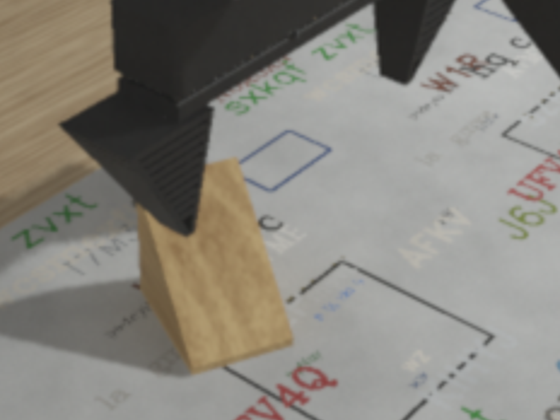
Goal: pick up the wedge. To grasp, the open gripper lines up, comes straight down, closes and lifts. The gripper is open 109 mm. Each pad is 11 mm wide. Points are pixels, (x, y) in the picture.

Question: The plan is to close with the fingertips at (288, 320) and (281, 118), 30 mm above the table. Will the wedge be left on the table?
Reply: Yes.
